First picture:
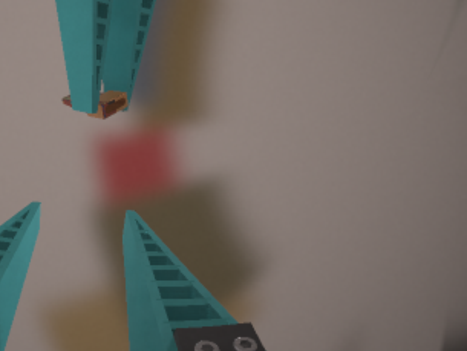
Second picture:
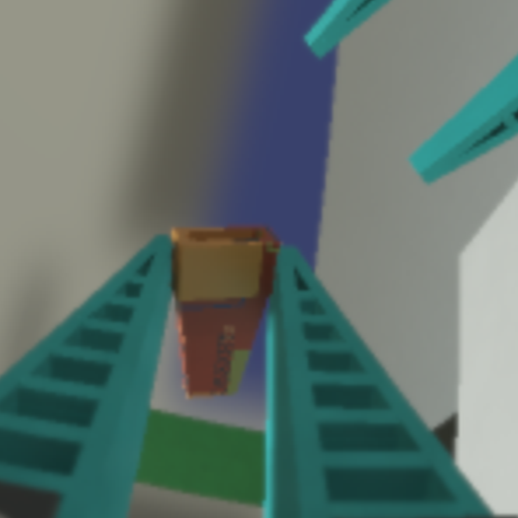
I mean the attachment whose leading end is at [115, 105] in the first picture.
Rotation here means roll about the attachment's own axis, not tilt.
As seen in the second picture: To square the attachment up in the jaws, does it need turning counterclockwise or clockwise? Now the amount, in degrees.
clockwise, 18 degrees

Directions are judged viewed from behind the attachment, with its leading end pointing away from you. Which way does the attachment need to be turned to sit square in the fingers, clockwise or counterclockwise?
counterclockwise
